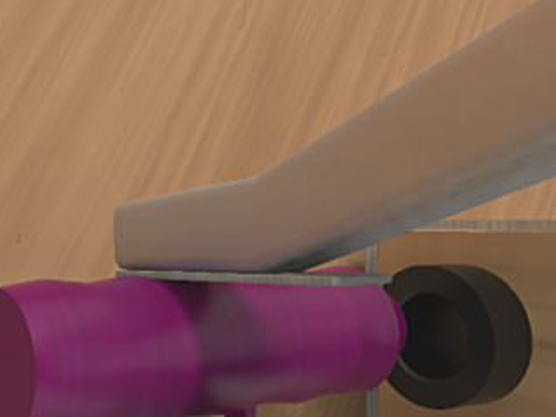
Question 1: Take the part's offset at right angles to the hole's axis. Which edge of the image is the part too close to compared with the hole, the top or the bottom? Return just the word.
top

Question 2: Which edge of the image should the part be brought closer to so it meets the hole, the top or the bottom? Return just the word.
bottom

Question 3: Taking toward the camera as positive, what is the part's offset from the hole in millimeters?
-1.5 mm

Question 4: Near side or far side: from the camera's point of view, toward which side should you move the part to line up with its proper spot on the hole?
Near side
